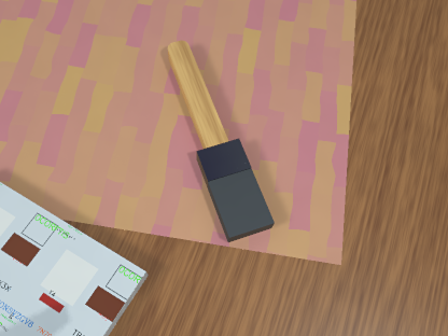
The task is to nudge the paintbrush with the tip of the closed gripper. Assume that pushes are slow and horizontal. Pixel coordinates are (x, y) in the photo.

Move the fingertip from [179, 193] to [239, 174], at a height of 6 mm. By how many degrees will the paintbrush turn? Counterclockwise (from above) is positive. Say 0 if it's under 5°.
17
